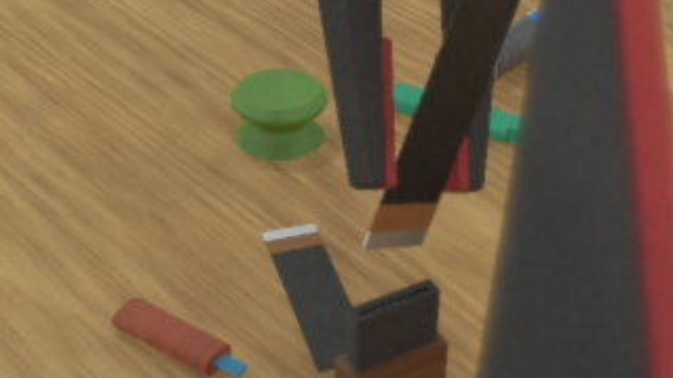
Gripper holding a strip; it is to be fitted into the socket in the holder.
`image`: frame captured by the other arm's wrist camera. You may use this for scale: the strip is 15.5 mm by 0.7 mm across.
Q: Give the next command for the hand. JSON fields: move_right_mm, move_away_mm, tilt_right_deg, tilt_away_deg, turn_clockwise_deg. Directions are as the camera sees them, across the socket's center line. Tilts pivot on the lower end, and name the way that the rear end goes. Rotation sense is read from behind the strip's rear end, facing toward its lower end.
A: {"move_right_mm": 1.0, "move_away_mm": -2.3, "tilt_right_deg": -17, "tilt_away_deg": -12, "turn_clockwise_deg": 6}

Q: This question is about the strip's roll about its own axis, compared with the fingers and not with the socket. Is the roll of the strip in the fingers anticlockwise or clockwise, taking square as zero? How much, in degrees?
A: anticlockwise, 6.0 degrees

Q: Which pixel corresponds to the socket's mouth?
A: (394, 299)

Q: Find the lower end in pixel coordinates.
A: (392, 247)

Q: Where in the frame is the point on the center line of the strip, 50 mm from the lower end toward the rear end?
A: (483, 17)

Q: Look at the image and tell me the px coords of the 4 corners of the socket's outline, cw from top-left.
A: (358, 310), (427, 285), (430, 288), (361, 314)

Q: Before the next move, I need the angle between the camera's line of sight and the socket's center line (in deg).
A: 48.8 degrees

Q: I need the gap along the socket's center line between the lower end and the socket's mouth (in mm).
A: 11.6 mm

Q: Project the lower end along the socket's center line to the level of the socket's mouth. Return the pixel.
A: (390, 291)
